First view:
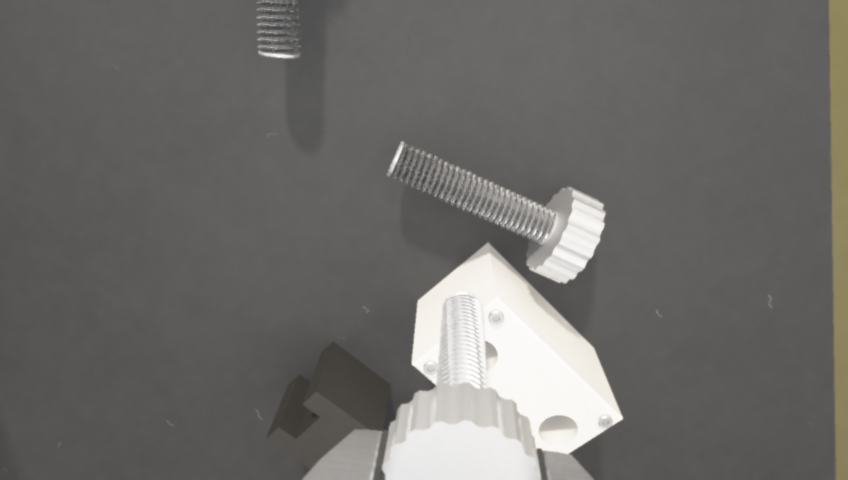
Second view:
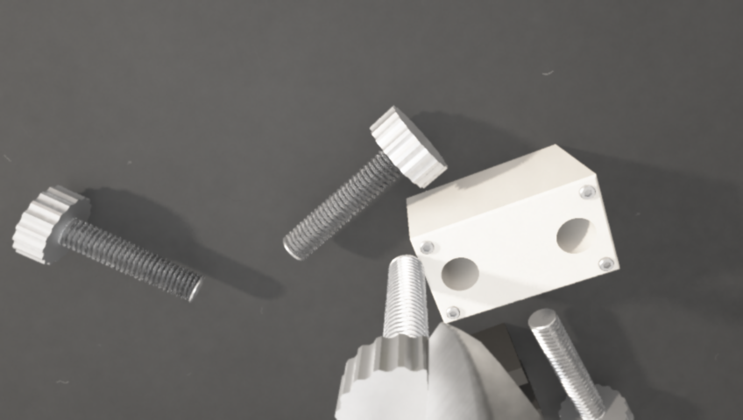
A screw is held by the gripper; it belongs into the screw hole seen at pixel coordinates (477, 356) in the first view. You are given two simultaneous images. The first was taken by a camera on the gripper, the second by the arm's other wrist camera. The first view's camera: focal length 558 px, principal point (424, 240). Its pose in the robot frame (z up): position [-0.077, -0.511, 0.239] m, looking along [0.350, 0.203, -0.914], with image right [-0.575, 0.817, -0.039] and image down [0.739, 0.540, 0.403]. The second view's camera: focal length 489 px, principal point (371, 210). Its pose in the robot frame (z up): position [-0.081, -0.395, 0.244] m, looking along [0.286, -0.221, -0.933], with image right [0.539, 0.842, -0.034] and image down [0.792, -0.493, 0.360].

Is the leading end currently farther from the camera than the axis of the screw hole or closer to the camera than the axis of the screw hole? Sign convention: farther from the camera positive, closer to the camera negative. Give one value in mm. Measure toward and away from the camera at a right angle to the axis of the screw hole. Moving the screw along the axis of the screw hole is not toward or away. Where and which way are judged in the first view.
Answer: -23

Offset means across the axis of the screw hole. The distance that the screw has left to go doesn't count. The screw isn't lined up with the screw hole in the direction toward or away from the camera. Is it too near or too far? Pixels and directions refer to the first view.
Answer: Too near

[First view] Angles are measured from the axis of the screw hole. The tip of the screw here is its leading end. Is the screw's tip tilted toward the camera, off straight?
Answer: No.

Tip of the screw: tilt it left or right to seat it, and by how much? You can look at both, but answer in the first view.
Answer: Left by 1.7°

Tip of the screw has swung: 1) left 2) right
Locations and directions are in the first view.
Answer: 2
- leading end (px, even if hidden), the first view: (462, 309)
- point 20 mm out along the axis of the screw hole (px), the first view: (479, 388)
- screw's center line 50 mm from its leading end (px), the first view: (461, 391)
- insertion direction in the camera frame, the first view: [0.04, -0.40, 0.91]
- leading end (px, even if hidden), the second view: (406, 270)
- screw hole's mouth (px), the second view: (460, 274)
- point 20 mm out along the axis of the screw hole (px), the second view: (466, 298)
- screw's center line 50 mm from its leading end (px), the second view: (405, 342)
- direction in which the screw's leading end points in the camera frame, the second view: [0.07, -0.38, 0.92]
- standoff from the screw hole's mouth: 2 mm
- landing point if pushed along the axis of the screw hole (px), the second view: (406, 268)
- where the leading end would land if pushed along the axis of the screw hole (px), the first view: (462, 306)
